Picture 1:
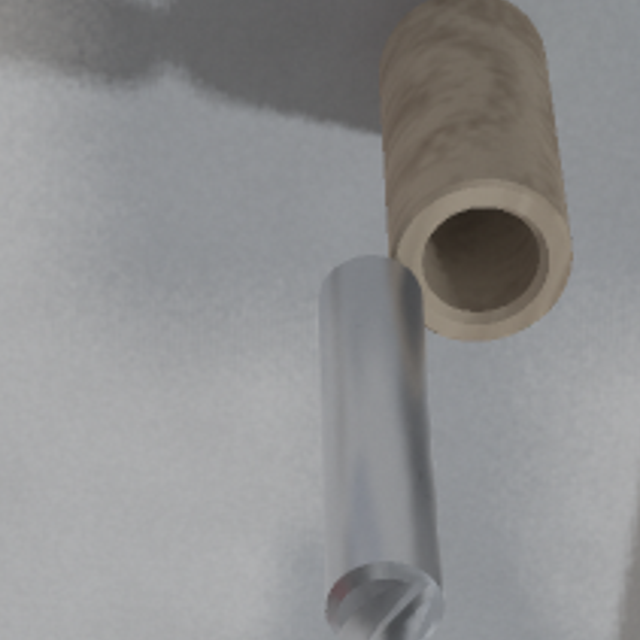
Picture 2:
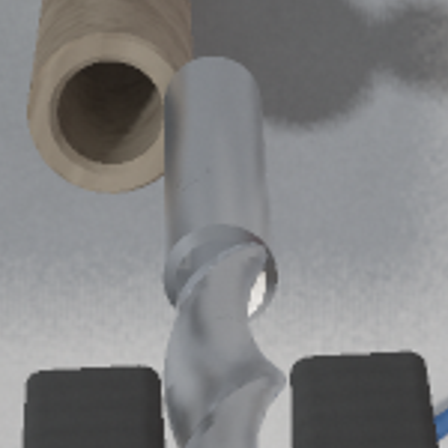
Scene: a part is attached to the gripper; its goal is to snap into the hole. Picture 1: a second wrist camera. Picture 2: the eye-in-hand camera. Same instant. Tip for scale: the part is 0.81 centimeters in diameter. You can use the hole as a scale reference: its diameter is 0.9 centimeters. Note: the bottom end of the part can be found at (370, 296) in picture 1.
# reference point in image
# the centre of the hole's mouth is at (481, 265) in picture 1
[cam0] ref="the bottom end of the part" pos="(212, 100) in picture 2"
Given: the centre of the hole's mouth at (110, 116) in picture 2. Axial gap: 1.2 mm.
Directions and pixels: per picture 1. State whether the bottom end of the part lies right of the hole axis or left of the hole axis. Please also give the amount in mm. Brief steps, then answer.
Leading end at (370, 296), hole at (481, 265)
Gap along the axis ≈ 1.2 mm
Pushed straight in, it lands at (369, 287)
Its miss has a component of 112.8 px left
Scale that way ≈ 13.11 px/mm
Offset = 112.8 / 13.11 = 8.6 mm
Answer: 8.6 mm left
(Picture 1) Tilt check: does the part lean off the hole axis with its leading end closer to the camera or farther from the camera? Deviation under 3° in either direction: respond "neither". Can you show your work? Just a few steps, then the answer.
Leading end at (370, 296)
30 mm back along its center line: (382, 551)
If it were straight, that would be at (382, 551)
The difference has a component of 0.0 px closer to the camera
At about 11.51 px/mm, that's 0.0 / 11.51 = 0.0 mm
Its tail end leans asin(0.0 / 30) = 0° that way
Answer: neither
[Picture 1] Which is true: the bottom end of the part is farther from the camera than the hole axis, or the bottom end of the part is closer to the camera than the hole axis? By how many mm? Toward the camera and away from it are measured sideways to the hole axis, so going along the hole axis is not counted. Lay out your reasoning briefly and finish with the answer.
Picture 1: leading end at (370, 296), hole at (481, 265)
Picture 2: leading end at (212, 100), hole at (110, 116)
Let g be the gap along the axis, d the offset away from picture 1's camera, and s the offset to the right in picture 1
s ≈ -8.6 mm
In picture 1 it looks 1.1 mm out along the axis: 0.55 g + 0.83 d + 0.03 s = 1.1
In picture 2 it looks -1.8 mm out along the axis: 0.34 g - 0.93 d + 0.15 s = -1.8
Solving: g = 1.1 mm, d = 0.9 mm
Answer: 0.9 mm farther
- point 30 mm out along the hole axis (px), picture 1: (505, 519)
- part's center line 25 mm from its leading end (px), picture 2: (217, 217)
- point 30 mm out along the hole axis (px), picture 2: (102, 261)
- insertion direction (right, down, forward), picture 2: [0.00, -0.56, 0.83]
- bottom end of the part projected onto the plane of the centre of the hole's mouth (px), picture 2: (211, 95)
